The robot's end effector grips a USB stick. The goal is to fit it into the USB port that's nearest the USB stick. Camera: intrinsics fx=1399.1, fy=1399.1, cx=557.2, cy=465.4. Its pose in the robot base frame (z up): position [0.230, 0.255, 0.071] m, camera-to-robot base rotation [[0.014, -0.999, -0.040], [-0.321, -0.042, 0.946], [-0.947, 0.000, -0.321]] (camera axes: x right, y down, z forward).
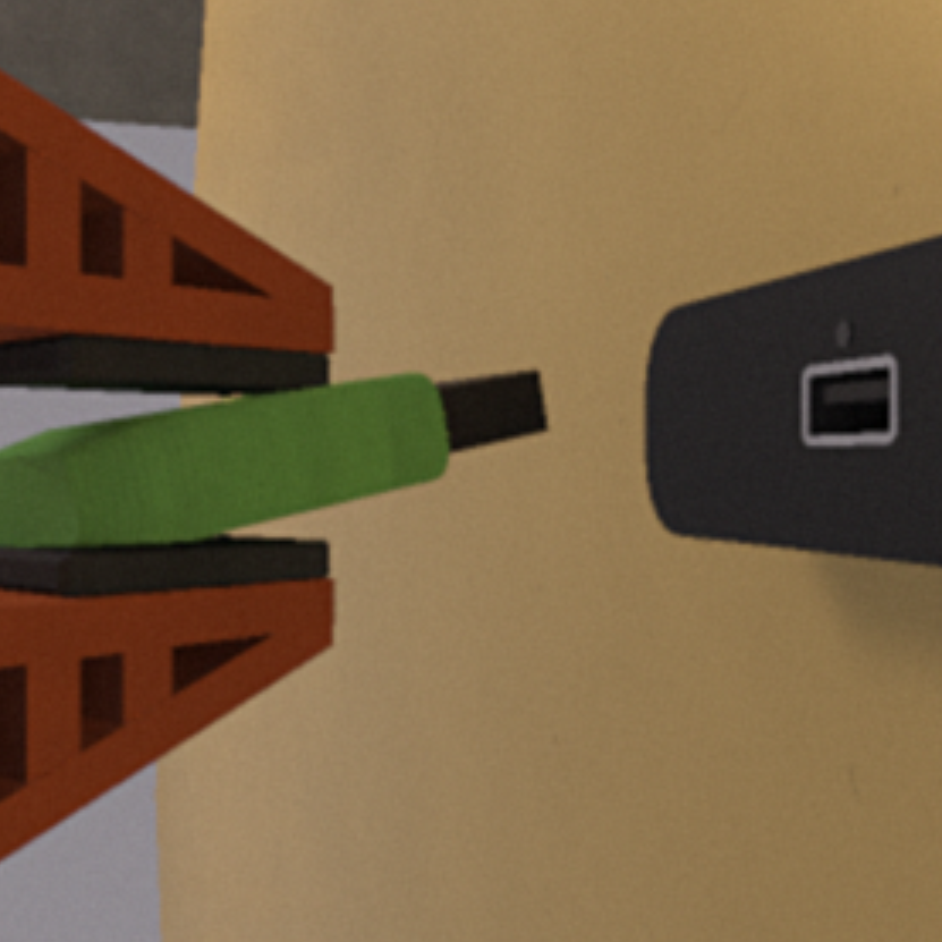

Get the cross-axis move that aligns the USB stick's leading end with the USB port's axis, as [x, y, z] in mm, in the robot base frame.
[0.6, -4.9, 0.0]
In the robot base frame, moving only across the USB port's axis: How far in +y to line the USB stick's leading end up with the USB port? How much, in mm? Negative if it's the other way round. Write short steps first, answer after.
Move down in the image ≈ -0.6 mm, along [-1.00, 0.01, 0.00]
Move away from the camera ≈ -4.9 mm, along [0.01, 1.00, 0.00]
y: -0.6 × 0.01 + -4.9 × 1.0 = -4.9 mm
Answer: -4.9
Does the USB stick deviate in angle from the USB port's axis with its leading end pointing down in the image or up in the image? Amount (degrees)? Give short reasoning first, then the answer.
Leading end at (489, 405)
30 mm back along its center line: (119, 481)
If it were straight, that would be at (56, 399)
The difference has a component of 74.5 px down in the image
At about 15.96 px/mm, that's 74.5 / 15.96 = 4.7 mm
Its tail end leans asin(4.7 / 30) = 9° that way, so its leading end points up in the image
Answer: Up, 9 degrees
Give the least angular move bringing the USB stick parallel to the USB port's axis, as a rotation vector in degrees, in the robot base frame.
[-27, 9, 0]
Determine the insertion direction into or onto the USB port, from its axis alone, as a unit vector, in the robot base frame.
[0.00, 0.00, -1.00]
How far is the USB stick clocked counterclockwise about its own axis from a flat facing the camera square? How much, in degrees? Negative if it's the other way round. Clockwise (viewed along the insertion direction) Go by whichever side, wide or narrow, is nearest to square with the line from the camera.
-4
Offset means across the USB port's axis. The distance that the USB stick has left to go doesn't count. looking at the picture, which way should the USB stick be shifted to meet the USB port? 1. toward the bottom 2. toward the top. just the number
2
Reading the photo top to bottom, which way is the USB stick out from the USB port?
Toward the bottom
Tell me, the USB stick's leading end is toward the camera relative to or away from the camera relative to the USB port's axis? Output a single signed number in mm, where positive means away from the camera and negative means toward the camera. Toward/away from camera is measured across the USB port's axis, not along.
4.9
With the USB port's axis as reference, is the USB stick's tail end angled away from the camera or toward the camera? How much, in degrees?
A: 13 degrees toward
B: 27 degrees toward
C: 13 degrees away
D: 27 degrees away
B
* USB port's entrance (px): (847, 403)
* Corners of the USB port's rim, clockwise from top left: (807, 375), (891, 365), (891, 433), (807, 436)
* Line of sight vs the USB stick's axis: 47 degrees
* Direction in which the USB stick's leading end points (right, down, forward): [0.69, -0.18, 0.70]
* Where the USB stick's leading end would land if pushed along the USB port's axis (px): (815, 410)
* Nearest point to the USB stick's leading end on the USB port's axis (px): (508, 397)
